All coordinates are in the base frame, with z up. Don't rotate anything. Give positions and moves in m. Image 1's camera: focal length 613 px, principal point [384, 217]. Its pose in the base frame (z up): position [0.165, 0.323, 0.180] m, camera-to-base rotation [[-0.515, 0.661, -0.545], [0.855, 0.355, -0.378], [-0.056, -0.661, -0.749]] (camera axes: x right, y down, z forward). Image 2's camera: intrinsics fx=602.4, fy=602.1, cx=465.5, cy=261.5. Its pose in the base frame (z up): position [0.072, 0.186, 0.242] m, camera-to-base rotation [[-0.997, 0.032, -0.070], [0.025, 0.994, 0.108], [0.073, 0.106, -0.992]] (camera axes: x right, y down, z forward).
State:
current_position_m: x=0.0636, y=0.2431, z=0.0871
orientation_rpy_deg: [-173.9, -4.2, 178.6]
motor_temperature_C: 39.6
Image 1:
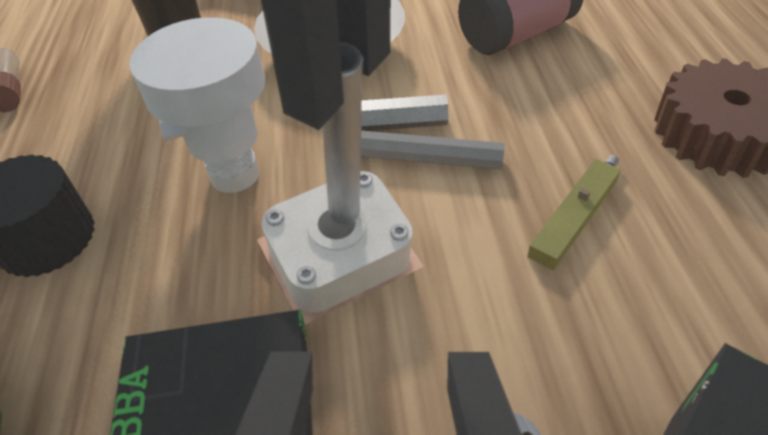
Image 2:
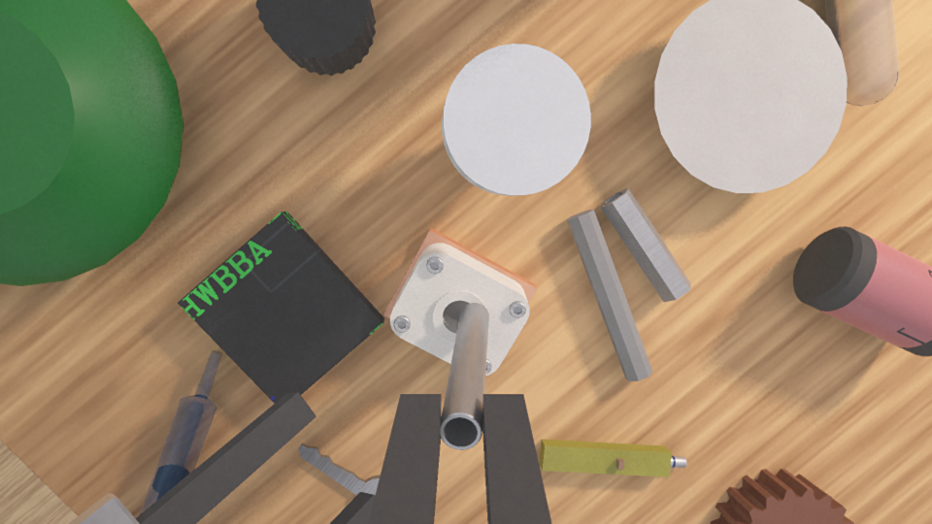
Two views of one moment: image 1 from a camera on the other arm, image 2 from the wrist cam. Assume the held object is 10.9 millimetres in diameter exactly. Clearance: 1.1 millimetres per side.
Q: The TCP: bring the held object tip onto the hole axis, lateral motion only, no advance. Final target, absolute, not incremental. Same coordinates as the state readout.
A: x=0.0690, y=0.2435, z=0.0867
